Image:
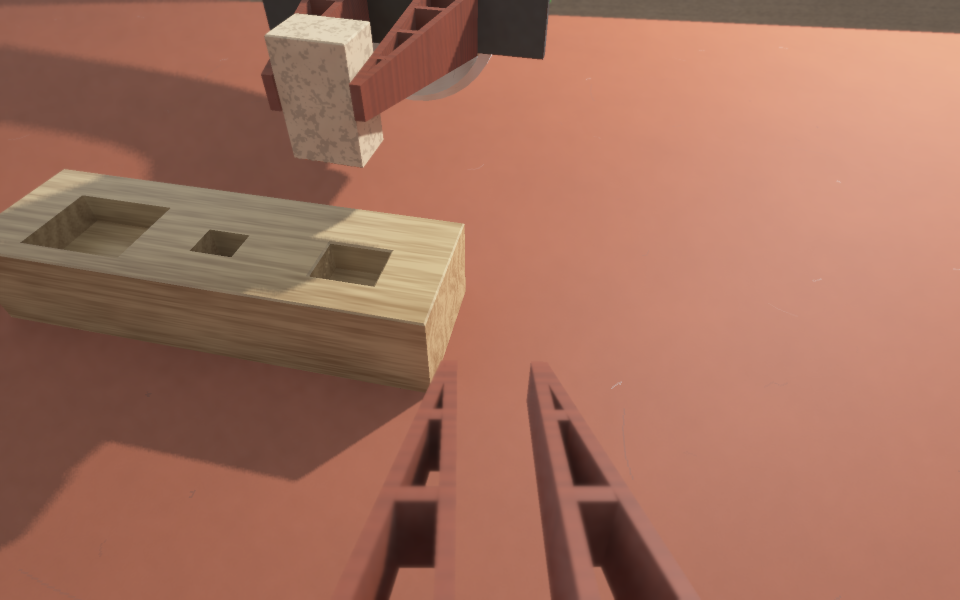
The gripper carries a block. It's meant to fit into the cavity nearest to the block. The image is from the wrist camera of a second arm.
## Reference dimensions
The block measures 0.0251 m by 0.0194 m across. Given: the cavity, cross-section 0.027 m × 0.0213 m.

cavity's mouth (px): (350, 262)
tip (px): (340, 149)
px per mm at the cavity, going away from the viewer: 1.6
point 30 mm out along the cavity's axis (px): (338, 200)
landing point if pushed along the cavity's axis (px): (359, 252)
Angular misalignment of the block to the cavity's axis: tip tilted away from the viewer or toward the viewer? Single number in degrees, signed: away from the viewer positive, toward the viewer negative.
1
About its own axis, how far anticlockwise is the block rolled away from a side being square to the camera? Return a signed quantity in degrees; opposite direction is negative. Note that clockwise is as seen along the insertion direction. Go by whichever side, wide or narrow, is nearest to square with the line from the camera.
-29
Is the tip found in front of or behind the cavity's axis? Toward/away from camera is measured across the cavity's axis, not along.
behind
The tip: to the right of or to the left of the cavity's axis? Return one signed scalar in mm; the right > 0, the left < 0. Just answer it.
4.3
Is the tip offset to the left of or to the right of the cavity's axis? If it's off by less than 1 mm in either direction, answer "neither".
right
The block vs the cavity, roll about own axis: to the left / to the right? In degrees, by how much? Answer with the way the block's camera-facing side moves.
1° left
